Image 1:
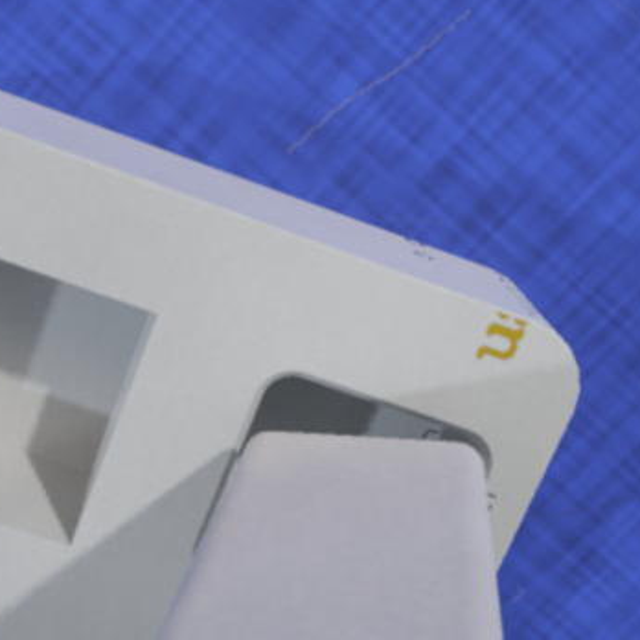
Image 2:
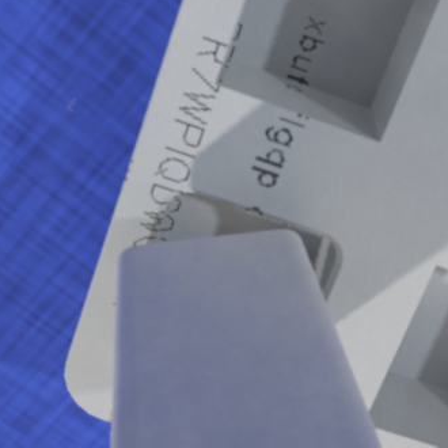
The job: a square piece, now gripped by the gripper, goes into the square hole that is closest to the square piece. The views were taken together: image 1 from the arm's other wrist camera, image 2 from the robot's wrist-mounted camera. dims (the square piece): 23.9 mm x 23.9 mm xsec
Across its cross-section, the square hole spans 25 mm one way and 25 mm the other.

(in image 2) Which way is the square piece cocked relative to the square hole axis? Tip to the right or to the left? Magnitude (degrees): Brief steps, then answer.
Tip at (214, 310)
20 mm back along its center line: (231, 412)
If it were straight, that would be at (195, 402)
The difference has a component of 37.0 px to the right
At about 8.98 px/mm, that's 37.0 / 8.98 = 4.1 mm
Its rear end leans asin(4.1 / 20) = 12° that way, so its tip points to the left
So: left, 12°
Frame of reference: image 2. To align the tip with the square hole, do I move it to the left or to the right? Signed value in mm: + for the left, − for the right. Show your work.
Tip at (214, 310), square hole at (230, 293)
Gap along the axis ≈ 5.8 mm
Pushed straight in, it lands at (218, 289)
Its miss has a component of 11.8 px to the left
Scale that way ≈ 7.06 px/mm
Offset = 11.8 / 7.06 = 1.7 mm
So: -1.7
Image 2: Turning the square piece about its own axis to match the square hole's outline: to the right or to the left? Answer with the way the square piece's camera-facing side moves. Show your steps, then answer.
Across its tip, its midline runs from (133, 320) to (292, 300)
Matched to the square hole, that would run from (136, 294) to (288, 324)
So it's rolled about 21° to the left
So: right
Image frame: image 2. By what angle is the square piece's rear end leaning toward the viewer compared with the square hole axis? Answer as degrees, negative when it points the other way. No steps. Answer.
-2
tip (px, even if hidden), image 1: (361, 544)
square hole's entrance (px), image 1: (340, 510)
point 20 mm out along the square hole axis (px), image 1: (364, 622)
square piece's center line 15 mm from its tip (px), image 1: (350, 620)
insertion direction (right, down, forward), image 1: [-0.01, -0.23, 0.97]
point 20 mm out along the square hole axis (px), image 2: (215, 376)
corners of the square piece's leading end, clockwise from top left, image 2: (125, 249), (291, 231), (294, 363), (140, 385)
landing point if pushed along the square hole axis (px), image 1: (355, 515)
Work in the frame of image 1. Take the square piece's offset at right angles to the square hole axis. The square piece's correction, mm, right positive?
-1.4 mm
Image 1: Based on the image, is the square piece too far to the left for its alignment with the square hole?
No
